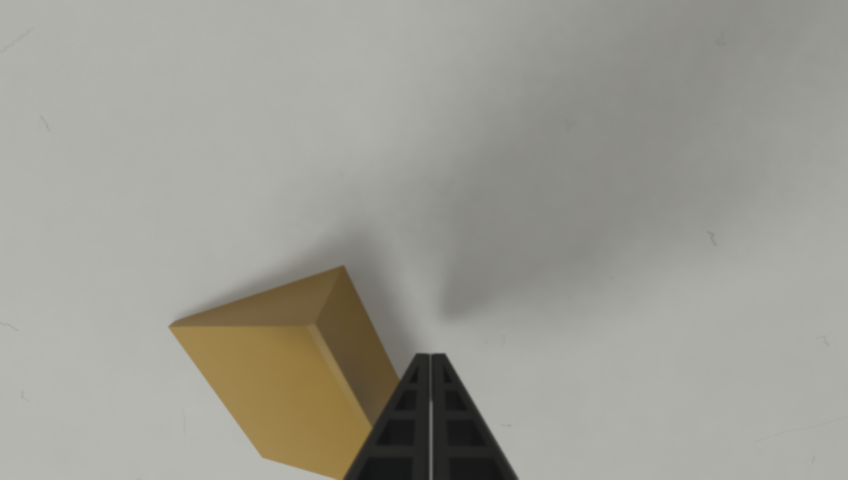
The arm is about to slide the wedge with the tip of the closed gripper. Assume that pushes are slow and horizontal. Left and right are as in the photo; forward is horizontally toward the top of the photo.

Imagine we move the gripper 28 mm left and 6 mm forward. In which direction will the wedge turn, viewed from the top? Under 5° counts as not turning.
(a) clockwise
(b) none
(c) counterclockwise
c

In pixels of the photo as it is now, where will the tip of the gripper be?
[318, 347]
